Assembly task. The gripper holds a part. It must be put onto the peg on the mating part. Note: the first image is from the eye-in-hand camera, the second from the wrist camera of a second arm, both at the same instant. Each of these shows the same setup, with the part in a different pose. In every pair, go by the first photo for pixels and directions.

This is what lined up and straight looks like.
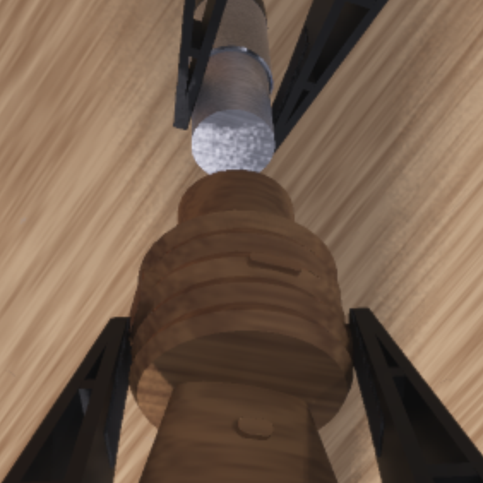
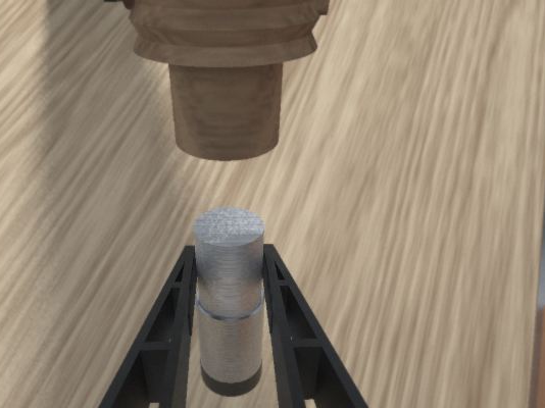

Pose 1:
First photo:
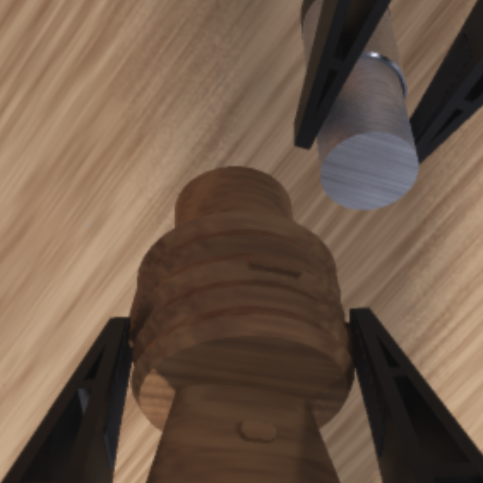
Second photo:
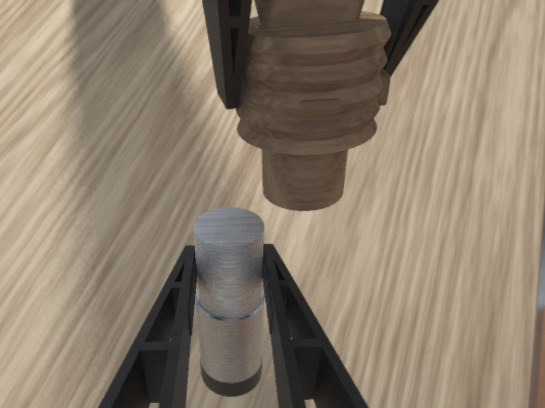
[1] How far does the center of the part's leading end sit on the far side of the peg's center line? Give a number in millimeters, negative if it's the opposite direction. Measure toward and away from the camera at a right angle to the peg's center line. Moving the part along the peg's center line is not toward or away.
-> 7.9
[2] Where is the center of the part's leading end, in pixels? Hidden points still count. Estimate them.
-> (233, 212)
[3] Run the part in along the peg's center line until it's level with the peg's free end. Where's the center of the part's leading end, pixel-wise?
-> (233, 209)
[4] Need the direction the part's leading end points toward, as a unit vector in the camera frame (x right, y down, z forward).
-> [-0.06, -0.79, 0.61]
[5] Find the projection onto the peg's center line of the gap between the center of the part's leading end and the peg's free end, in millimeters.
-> 0.9 mm

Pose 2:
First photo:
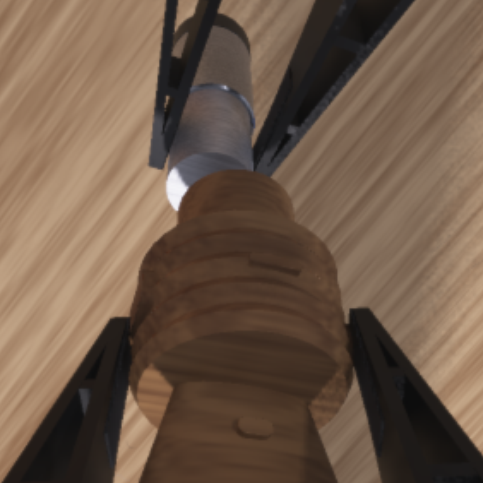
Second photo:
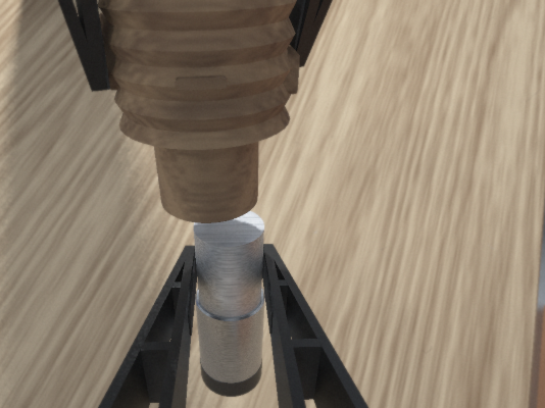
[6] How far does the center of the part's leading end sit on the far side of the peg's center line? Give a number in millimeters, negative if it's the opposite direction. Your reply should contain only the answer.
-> -0.9
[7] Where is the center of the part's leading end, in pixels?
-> (235, 216)
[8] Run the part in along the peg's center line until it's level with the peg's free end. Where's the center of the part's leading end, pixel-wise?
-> (234, 186)
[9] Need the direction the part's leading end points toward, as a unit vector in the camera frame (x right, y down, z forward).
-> [-0.05, -0.77, 0.64]
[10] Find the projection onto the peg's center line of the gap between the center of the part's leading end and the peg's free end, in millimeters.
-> 11.6 mm

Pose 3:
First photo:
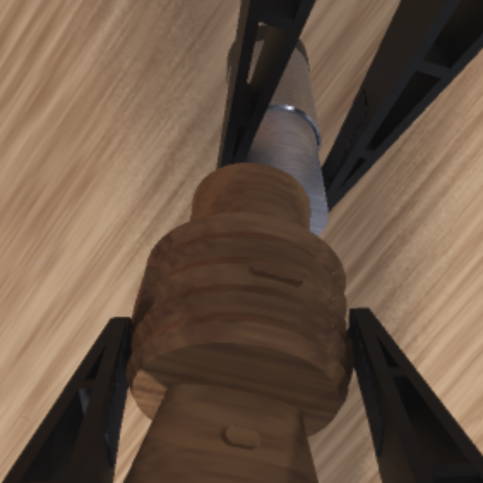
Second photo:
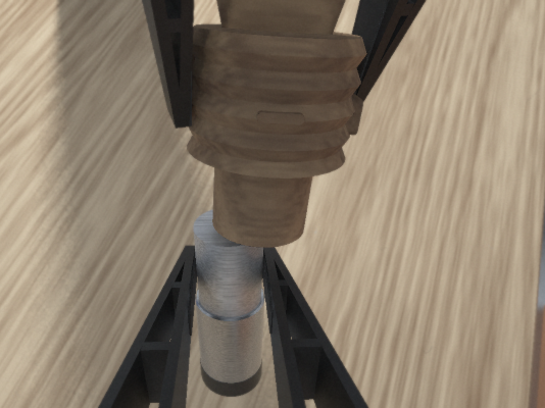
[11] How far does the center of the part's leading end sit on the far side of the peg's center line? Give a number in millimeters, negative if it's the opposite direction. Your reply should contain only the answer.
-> -5.7
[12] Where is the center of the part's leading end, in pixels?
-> (251, 207)
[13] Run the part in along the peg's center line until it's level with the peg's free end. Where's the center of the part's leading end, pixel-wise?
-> (251, 202)
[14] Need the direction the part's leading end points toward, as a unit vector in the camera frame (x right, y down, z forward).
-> [0.05, -0.81, 0.58]
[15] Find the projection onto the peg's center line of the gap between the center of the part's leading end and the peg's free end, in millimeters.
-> 1.8 mm
